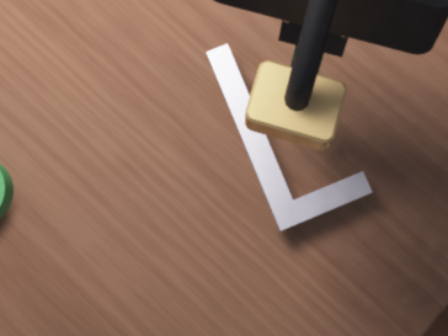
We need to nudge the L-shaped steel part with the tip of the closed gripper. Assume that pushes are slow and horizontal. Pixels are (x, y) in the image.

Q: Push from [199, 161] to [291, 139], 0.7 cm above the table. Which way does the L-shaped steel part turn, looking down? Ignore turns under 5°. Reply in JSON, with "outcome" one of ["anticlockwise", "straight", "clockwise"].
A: {"outcome": "clockwise"}
